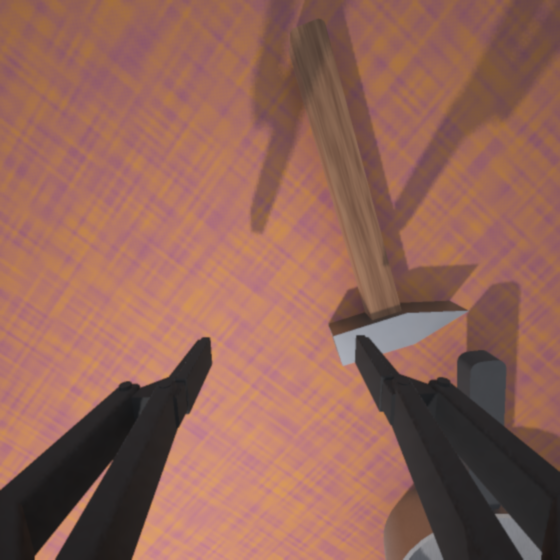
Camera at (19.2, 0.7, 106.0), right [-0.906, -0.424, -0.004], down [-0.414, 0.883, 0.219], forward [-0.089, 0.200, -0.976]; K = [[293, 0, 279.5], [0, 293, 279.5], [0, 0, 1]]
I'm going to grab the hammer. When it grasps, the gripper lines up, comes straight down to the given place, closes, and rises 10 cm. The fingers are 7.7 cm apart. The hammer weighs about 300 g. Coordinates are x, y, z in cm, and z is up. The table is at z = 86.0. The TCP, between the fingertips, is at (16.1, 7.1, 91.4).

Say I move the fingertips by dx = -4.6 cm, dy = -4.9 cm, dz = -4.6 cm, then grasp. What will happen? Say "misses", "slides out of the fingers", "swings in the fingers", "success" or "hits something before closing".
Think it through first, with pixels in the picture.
Open fingertips: (319, 286) and (434, 284)
Their height above the table: 0.9 cm
Way in: clear.
The fingers overlap it by 0.8 cm from their tips.
Width at the pads: 2.5 cm
Once gripped, the pads press on it head-on.
Weight: about 300 g
Center of mass: (379, 313), 1.9 cm horizontally from the middle of where it's gripped
The pads can hold that.
Answer: success

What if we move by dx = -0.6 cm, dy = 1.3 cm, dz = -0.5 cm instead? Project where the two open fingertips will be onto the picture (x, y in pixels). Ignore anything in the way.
(214, 370) and (350, 368)

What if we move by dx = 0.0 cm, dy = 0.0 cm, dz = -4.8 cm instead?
(227, 319) and (338, 318)

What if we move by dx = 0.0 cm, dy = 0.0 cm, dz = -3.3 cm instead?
(223, 327) and (342, 326)
